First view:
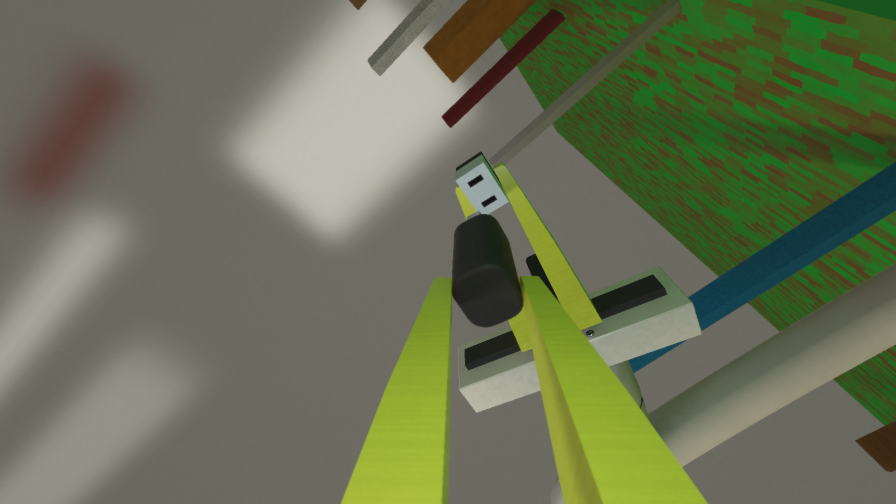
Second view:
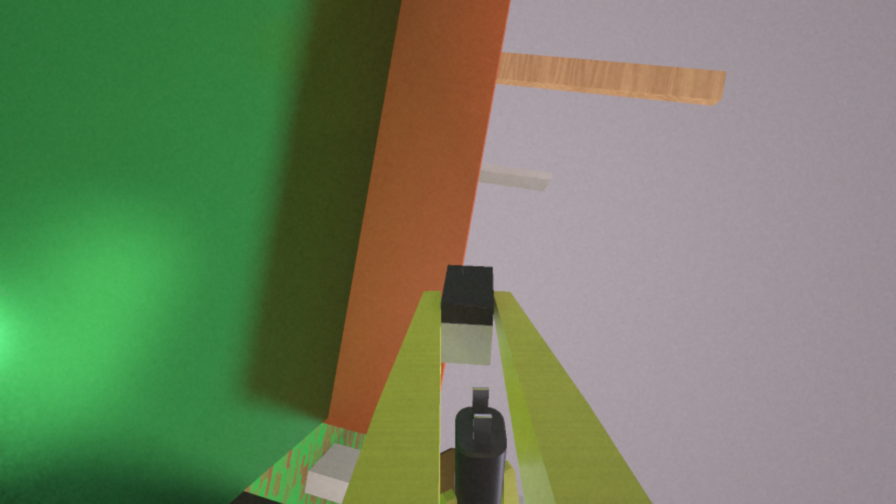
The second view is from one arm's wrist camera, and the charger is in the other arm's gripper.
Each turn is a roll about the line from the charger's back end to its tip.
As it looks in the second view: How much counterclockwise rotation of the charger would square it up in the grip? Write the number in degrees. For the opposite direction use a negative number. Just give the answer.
28.8
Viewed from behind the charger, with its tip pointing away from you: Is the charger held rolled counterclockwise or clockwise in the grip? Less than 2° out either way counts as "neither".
Counterclockwise
